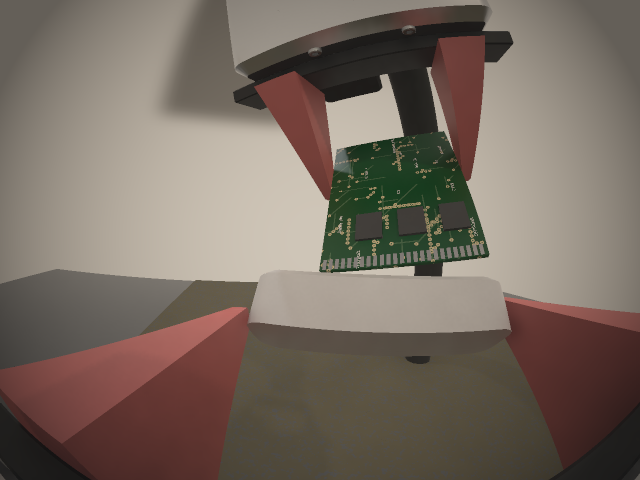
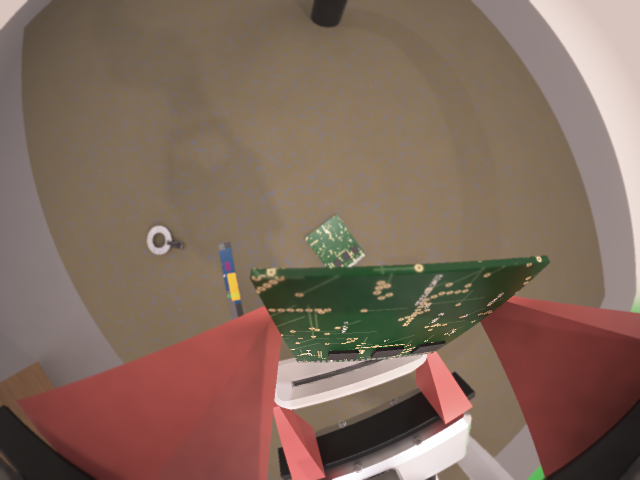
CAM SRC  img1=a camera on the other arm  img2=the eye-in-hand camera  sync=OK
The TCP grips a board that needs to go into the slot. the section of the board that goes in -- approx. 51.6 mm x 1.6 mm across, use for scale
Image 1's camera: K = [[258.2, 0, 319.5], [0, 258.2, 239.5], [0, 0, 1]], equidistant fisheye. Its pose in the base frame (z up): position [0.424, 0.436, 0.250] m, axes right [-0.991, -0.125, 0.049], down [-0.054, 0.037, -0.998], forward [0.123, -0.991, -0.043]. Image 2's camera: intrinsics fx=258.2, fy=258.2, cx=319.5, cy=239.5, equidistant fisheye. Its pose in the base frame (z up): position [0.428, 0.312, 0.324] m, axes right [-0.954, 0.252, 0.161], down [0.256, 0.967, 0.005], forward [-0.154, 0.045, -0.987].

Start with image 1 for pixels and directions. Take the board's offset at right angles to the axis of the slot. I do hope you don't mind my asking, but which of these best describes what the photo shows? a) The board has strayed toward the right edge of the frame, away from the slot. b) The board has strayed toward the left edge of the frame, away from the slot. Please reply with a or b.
a
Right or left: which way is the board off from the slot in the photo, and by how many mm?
Right, 4 mm
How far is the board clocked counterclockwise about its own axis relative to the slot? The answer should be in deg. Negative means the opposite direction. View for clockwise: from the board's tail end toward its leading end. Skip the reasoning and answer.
-15
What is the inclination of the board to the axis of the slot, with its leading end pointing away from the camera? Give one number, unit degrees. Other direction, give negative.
+3
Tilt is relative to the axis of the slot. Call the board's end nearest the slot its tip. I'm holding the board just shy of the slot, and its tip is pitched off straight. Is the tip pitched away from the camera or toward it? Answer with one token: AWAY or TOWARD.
AWAY
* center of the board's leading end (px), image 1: [403, 265]
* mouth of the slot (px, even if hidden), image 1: [391, 287]
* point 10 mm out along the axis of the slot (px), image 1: [390, 257]
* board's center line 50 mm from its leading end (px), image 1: [393, 160]
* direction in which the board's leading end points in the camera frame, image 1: [-0.13, 0.80, -0.58]
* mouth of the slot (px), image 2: [356, 366]
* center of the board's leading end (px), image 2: [367, 358]
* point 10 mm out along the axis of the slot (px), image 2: [359, 360]
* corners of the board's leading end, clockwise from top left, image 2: [299, 358], [430, 349], [430, 353], [299, 362]
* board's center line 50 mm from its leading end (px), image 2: [404, 310]
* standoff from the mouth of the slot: 8 mm
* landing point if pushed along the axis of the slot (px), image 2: [365, 362]
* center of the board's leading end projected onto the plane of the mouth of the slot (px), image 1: [404, 288]
